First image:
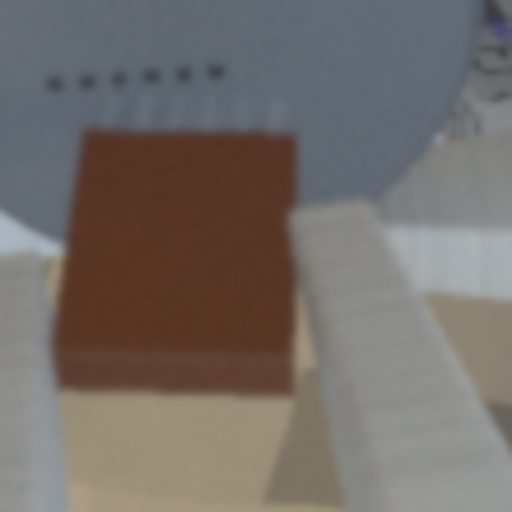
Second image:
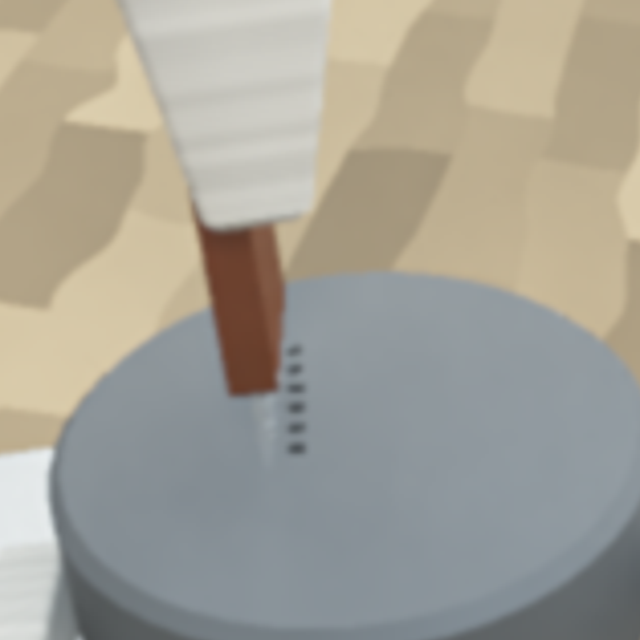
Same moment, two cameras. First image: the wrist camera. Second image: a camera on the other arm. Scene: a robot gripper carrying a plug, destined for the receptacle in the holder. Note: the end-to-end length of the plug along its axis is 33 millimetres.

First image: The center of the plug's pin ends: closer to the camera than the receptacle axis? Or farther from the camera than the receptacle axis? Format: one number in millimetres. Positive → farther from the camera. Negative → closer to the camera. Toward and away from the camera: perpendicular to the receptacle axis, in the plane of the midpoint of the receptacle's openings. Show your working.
The first image: tip at (194, 99), receptacle at (135, 79)
The second image: tip at (273, 422), receptacle at (295, 396)
Let g be the gap along the axis, d the offset away from the first image's camera, and s the offset to the right in the first image
s ≈ 4.3 mm
In the first image it looks 2.2 mm out along the axis: 0.51 g + 0.86 d - 0.02 s = 2.2
In the second image it looks -1.7 mm out along the axis: 0.81 g - 0.02 d - 0.59 s = -1.7
Solving: g = 1.1 mm, d = 2.0 mm
=> 2.0
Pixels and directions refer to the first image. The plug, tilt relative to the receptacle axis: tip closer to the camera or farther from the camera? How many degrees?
1° closer
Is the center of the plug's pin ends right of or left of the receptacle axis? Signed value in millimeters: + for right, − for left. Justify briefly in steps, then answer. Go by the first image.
Tip at (194, 99), receptacle at (135, 79)
Gap along the axis ≈ 1.1 mm
Pushed straight in, it lands at (192, 92)
Its miss has a component of 54.7 px right
Scale that way ≈ 12.75 px/mm
Offset = 54.7 / 12.75 = 4.3 mm
=> 4.3
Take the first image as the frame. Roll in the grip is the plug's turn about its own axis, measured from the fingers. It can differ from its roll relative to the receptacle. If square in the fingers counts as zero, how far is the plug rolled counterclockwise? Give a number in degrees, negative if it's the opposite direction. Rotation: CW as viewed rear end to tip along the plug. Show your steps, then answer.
Across its tip, its midline runs from (108, 98) to (280, 100)
Square in the fingers, that would run from (109, 106) to (280, 93)
So it's rolled about 6° clockwise
=> -6
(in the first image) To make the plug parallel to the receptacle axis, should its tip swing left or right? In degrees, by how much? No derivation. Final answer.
8° left
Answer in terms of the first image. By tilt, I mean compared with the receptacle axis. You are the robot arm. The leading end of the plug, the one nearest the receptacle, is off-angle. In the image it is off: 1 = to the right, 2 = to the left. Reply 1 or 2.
1
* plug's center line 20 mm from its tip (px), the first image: (181, 253)
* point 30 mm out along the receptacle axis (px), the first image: (167, 305)
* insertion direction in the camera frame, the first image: [-0.04, -0.53, 0.85]
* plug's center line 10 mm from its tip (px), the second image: (251, 303)
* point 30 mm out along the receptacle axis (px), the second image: (243, 41)
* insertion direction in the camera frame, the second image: [0.12, 0.78, 0.61]
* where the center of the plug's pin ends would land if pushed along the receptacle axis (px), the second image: (275, 434)
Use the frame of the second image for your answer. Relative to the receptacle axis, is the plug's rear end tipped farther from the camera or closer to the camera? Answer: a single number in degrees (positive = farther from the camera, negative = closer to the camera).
8
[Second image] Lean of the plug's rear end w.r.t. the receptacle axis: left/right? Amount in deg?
1° left
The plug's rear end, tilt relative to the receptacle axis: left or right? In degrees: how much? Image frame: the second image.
1° left
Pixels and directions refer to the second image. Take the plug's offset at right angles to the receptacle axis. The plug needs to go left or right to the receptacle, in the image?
Right
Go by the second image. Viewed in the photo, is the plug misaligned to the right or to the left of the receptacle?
Left
